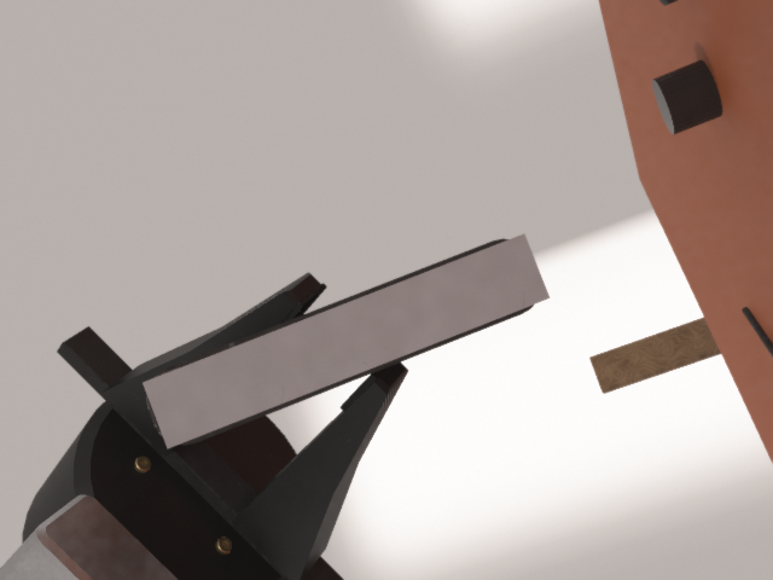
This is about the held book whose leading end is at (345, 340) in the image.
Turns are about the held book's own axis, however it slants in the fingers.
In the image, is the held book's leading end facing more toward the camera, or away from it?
toward
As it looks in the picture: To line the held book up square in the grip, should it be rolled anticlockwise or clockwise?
anticlockwise
